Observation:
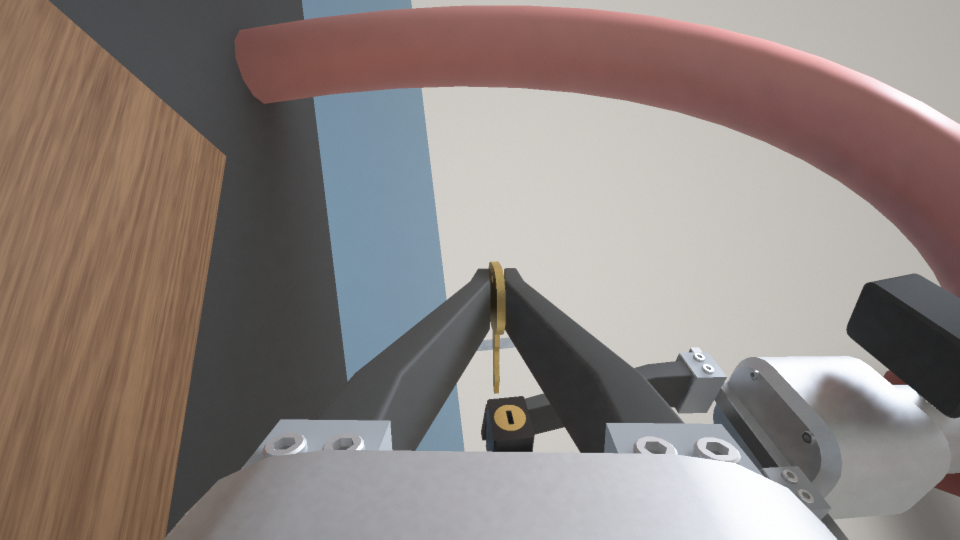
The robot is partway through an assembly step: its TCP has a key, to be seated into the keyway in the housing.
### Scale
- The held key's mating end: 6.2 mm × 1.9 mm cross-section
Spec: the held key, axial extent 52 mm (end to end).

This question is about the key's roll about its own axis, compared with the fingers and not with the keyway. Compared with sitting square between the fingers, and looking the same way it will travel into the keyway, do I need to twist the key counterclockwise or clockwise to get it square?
clockwise
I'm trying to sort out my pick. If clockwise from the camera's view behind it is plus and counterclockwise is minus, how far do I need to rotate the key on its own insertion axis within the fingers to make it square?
8°
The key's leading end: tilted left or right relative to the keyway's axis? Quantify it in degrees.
3° right
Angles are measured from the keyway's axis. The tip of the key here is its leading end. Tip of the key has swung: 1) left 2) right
2
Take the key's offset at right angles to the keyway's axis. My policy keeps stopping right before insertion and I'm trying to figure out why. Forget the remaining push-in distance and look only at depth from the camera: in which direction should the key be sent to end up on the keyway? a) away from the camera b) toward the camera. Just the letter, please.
b
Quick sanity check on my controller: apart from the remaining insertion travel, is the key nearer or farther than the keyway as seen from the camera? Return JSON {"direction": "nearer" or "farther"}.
{"direction": "farther"}
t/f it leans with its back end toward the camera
false
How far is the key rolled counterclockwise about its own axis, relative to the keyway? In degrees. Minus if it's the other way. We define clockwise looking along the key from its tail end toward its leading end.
-2
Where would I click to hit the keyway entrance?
[509, 417]
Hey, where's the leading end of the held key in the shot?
[496, 392]
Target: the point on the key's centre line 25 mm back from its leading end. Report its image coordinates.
[496, 333]
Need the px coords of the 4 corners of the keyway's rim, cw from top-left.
[505, 410], [511, 410], [514, 424], [508, 424]
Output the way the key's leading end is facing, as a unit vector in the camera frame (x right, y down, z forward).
[0.01, 0.97, 0.26]
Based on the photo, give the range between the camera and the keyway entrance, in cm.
18.4 cm
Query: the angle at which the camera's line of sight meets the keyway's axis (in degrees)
39
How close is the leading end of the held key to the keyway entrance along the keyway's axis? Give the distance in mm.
6.2 mm
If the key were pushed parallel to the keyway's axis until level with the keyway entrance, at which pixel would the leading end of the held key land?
[495, 403]
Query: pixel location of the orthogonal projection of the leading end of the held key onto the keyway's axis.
[510, 406]
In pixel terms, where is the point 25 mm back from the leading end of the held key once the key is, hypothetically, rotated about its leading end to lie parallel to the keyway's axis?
[498, 344]
